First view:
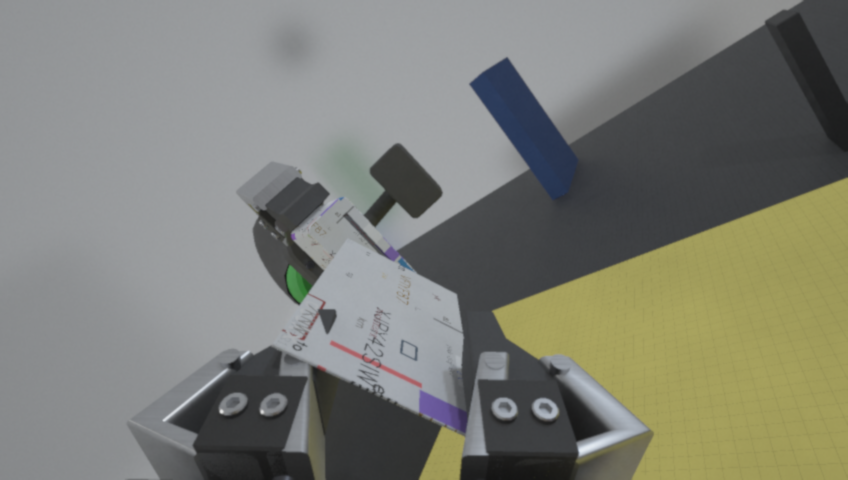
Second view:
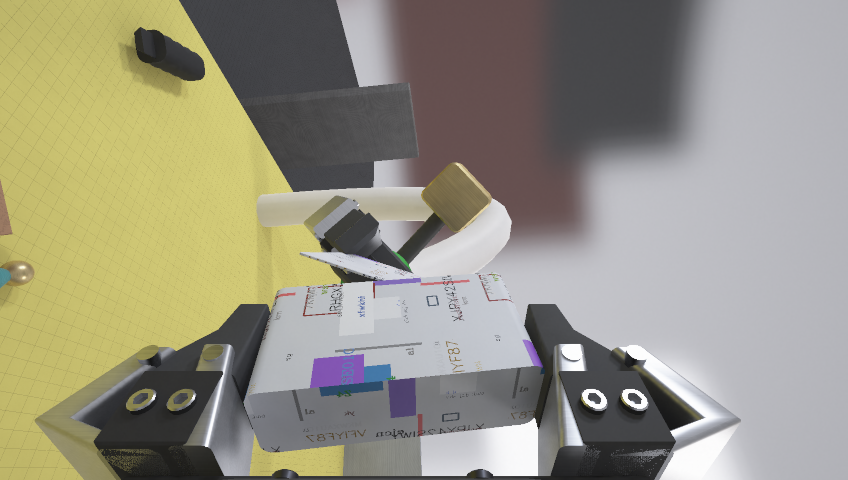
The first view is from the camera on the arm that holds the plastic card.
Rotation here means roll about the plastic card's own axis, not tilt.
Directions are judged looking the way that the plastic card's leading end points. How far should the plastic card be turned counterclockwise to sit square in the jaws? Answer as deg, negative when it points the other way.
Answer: 28

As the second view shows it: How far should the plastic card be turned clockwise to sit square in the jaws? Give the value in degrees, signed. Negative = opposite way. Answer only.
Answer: 28
